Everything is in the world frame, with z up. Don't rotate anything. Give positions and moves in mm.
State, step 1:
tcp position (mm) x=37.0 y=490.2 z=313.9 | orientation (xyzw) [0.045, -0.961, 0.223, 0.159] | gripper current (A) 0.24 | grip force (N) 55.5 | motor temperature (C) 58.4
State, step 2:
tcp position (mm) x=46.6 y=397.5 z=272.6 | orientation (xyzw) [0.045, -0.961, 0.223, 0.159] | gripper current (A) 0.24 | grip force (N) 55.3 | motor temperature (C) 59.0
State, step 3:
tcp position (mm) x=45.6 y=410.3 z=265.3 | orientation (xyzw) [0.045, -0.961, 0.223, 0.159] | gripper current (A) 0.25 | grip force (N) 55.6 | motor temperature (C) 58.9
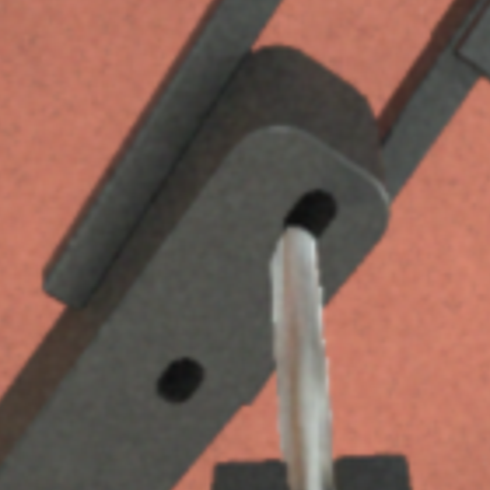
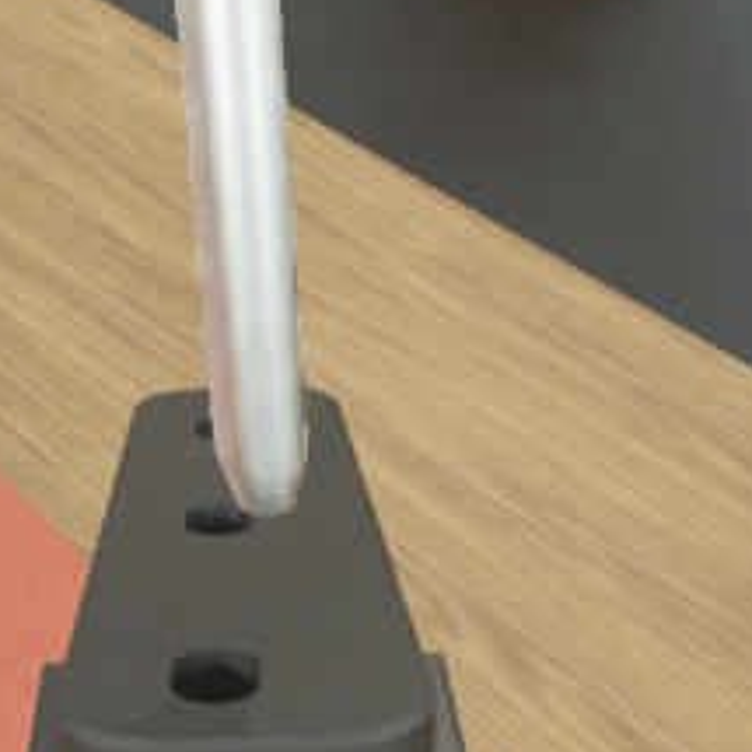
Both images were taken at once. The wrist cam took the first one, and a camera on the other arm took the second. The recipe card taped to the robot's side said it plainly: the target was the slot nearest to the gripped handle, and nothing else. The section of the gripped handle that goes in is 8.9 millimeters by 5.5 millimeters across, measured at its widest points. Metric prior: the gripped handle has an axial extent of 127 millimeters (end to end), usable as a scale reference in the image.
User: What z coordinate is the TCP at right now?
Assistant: 265.3
